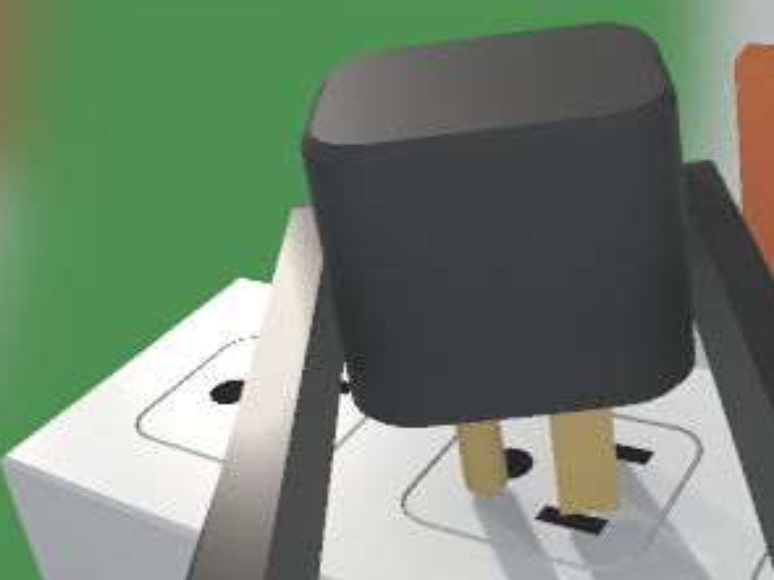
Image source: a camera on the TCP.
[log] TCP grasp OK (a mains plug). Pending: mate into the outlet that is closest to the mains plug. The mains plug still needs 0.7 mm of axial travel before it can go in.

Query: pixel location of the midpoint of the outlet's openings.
[554, 475]
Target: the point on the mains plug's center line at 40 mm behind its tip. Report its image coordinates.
[495, 142]
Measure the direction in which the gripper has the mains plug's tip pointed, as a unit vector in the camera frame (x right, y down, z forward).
[0.15, 0.92, 0.36]
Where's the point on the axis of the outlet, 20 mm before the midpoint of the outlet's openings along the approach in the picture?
[540, 321]
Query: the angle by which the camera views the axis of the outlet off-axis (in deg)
52°
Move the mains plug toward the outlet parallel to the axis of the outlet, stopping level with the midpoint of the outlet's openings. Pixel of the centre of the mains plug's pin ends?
[540, 484]
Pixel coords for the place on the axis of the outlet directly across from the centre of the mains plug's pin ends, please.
[554, 470]
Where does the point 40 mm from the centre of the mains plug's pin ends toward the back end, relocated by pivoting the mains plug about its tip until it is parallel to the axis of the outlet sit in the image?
[506, 143]
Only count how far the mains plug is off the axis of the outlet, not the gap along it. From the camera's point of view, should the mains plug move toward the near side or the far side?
Toward the far side.
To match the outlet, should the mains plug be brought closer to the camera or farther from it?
Farther
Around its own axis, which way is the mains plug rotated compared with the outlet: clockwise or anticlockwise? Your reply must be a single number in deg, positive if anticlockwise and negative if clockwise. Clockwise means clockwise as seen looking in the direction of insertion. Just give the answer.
+28
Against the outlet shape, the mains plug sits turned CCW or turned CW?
CCW
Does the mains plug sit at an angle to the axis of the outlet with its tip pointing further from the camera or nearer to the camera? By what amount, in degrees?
Nearer, 1°
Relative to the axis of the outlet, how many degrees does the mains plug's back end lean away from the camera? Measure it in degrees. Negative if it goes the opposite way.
+1
